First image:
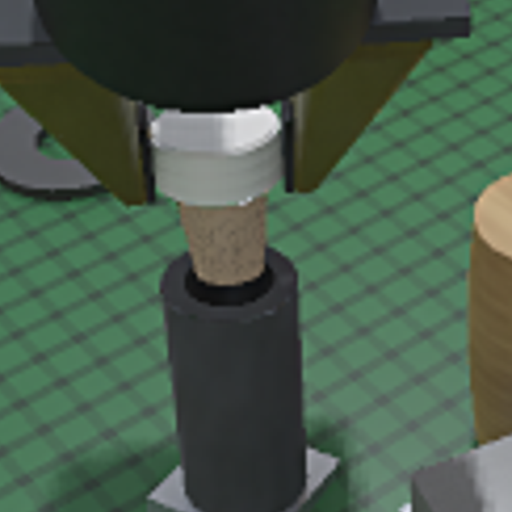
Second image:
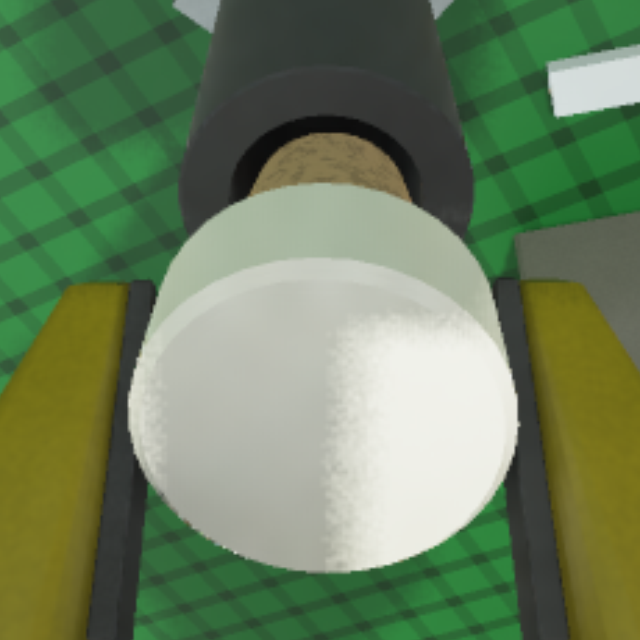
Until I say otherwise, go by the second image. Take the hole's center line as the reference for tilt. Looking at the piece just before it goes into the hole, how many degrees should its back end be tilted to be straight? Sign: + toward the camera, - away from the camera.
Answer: -5.1°
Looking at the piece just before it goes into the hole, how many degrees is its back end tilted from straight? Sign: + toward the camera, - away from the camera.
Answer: +5.1°
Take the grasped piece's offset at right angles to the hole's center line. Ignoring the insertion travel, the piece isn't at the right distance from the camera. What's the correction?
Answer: Move it farther from the camera.
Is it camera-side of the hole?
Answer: Yes.
